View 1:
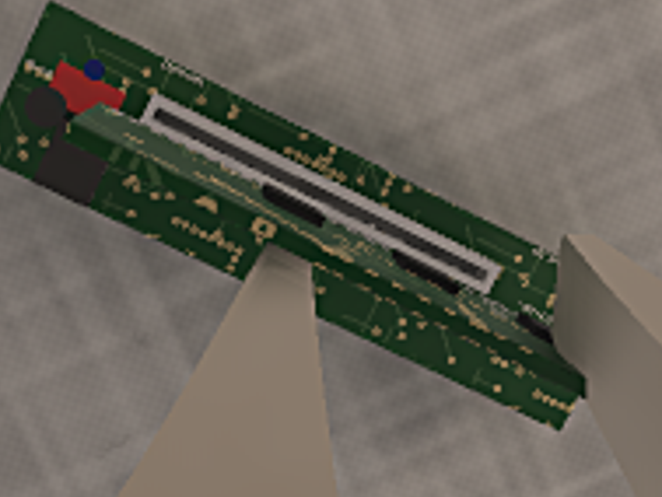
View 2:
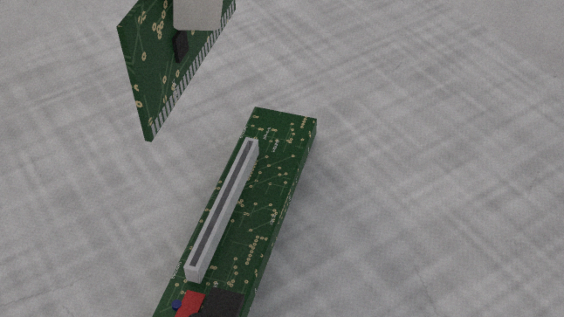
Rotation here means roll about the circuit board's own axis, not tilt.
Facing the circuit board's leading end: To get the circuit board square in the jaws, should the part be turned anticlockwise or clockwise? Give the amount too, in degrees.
clockwise, 25.9°
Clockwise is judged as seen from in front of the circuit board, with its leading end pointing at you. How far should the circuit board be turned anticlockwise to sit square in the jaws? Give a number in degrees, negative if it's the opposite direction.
-25.9
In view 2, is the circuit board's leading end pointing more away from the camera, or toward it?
away
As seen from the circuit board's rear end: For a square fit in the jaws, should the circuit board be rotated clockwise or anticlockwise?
anticlockwise
